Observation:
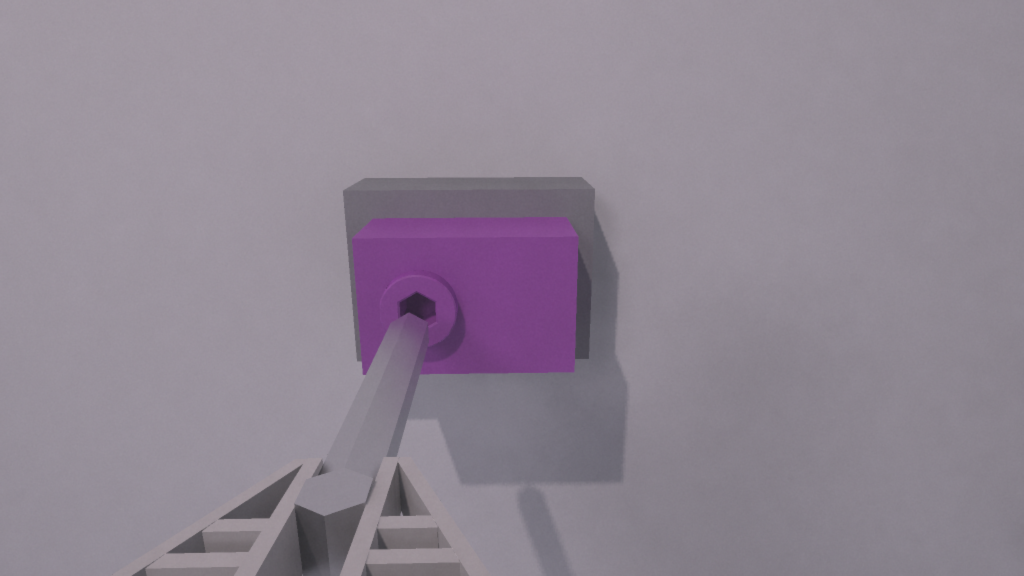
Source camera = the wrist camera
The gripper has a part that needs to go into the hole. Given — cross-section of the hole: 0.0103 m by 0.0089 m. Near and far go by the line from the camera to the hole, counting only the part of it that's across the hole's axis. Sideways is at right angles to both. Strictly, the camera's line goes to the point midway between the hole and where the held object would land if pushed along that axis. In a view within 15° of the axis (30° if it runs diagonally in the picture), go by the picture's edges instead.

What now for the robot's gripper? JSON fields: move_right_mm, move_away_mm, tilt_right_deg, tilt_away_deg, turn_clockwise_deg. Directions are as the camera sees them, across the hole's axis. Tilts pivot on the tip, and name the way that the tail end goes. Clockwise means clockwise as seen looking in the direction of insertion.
{"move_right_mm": 0.0, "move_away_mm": 0.1, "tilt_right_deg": 0, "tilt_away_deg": 0, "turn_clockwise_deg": 0}
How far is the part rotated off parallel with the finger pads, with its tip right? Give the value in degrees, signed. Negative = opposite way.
0
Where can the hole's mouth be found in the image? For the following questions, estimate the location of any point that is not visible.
[417, 312]
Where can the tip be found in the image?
[410, 331]
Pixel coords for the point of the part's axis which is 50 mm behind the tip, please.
[365, 450]
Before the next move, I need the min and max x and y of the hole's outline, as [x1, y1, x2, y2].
[399, 294, 435, 330]
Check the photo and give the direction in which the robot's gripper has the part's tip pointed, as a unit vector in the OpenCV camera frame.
[-0.02, -0.29, 0.96]
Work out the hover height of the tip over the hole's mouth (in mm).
13.4 mm
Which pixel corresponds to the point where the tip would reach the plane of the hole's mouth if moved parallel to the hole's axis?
[417, 312]
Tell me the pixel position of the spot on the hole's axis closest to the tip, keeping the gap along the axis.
[410, 332]
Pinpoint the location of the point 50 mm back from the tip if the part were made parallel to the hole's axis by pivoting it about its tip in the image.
[365, 450]
